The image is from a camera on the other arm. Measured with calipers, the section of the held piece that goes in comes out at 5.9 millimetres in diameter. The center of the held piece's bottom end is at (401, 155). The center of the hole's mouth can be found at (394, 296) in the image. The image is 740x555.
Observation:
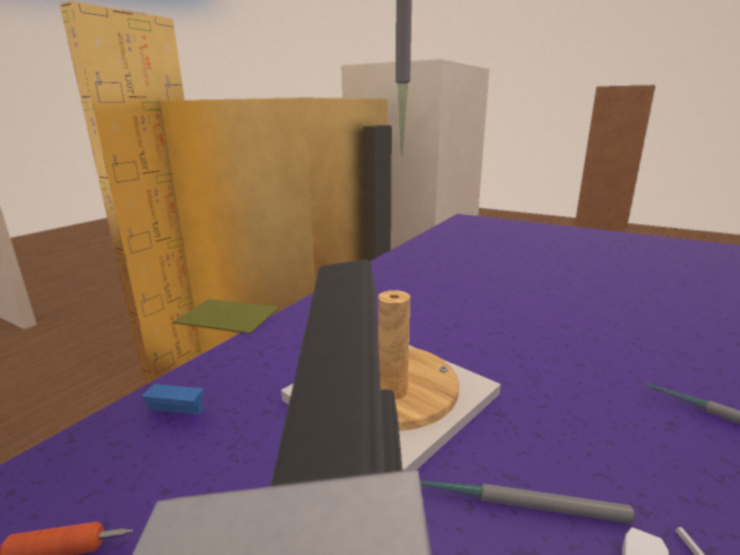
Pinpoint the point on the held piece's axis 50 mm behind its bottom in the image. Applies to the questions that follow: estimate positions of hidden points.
(403, 55)
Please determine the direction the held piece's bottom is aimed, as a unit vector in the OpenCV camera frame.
[0.01, 0.93, 0.36]
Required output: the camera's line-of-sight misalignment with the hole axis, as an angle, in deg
67 deg
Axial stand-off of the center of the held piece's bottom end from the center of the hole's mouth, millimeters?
81 mm
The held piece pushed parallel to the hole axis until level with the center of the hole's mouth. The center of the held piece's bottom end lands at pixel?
(399, 289)
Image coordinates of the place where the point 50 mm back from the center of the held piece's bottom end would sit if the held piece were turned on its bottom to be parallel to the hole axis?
(403, 55)
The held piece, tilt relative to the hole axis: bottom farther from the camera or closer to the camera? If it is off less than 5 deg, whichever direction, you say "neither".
neither
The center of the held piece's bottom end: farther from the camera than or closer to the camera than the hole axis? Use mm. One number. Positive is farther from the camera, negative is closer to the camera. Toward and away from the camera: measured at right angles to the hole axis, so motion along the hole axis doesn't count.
+11
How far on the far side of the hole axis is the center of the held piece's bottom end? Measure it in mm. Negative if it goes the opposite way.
+11
